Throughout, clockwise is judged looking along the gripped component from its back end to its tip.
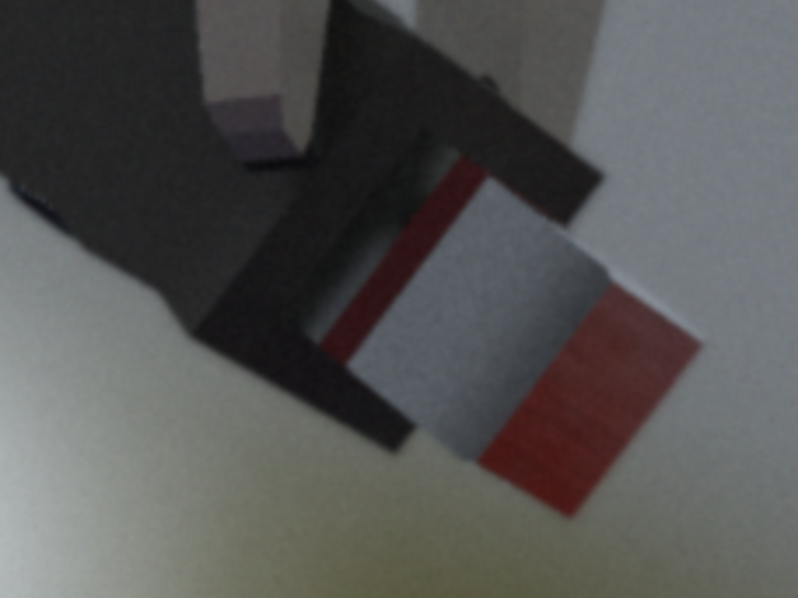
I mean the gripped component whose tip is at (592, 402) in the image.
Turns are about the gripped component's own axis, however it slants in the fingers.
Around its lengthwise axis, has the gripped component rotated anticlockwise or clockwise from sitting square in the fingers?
clockwise
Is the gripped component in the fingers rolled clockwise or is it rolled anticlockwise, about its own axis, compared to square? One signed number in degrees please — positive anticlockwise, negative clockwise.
-11
